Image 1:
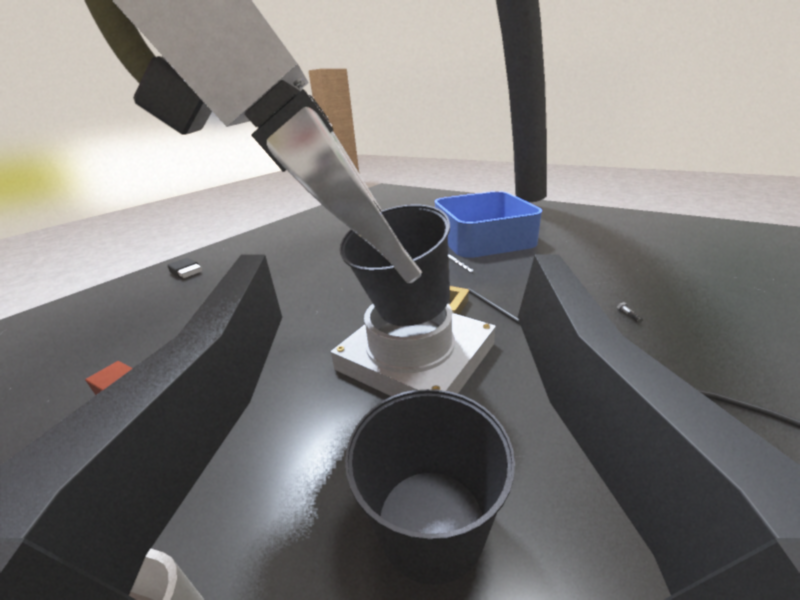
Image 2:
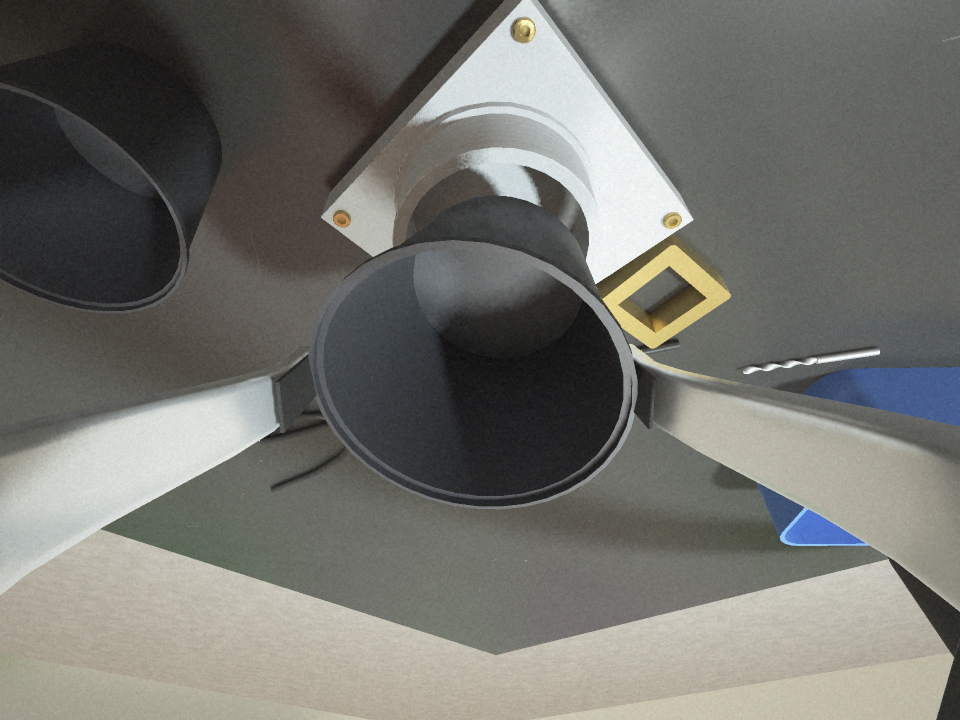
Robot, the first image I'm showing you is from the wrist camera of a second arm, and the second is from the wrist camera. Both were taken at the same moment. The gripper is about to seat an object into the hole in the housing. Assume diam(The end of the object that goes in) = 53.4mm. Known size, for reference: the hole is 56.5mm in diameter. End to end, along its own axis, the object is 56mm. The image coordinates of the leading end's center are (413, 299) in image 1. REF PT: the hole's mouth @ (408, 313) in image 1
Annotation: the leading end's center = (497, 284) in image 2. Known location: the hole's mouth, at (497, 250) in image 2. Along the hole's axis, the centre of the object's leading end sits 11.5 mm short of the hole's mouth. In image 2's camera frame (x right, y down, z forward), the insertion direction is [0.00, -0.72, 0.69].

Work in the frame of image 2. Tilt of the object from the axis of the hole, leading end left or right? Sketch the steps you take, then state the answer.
Leading end at (497, 284)
50 mm back along its center line: (471, 382)
If it were straight, that would be at (502, 417)
The difference has a component of 29.0 px left
At about 4.38 px/mm, that's 29.0 / 4.38 = 6.6 mm
Its rear end leans asin(6.6 / 50) = 8° that way, so its leading end points right
Final answer: Right
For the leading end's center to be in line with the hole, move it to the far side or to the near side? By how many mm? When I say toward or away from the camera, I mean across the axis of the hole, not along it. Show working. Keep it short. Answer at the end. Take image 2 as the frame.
Image 2: leading end at (497, 284), hole at (497, 250)
Image 1: leading end at (413, 299), hole at (408, 313)
Let g be the gap along the axis, d the offset away from image 2's camera, and s the offset to the right in image 2
s ≈ -0.3 mm
In image 2 it looks 10.1 mm out along the axis: 0.57 g + 0.82 d = 10.1
In image 1 it looks 10.1 mm out along the axis: 0.84 g + 0.13 d + 0.52 s = 10.1
Solving: g = 11.5 mm, d = 4.3 mm
Final answer: Near side, 4.3 mm
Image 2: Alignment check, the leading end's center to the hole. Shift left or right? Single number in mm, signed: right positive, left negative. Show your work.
Leading end at (497, 284), hole at (497, 250)
Gap along the axis ≈ 11.5 mm
Pushed straight in, it lands at (496, 262)
Its miss has a component of 0.8 px left
Scale that way ≈ 3.2 px/mm
Offset = 0.8 / 3.2 = 0.2 mm
Final answer: 0.2
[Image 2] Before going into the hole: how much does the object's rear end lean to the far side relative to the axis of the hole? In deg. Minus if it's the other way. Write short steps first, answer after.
Leading end at (497, 284)
50 mm back along its center line: (471, 382)
If it were straight, that would be at (502, 417)
The difference has a component of 30.8 px to the near side
At about 2.77 px/mm, that's 30.8 / 2.77 = 11.1 mm
Its rear end leans asin(11.1 / 50) = 13° that way, so its leading end points to the far side
Final answer: -13
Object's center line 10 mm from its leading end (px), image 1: (409, 288)
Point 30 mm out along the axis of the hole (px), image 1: (405, 276)
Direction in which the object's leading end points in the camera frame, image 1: [0.25, 0.73, 0.64]
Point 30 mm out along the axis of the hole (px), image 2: (499, 314)
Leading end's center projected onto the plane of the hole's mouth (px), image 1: (413, 312)
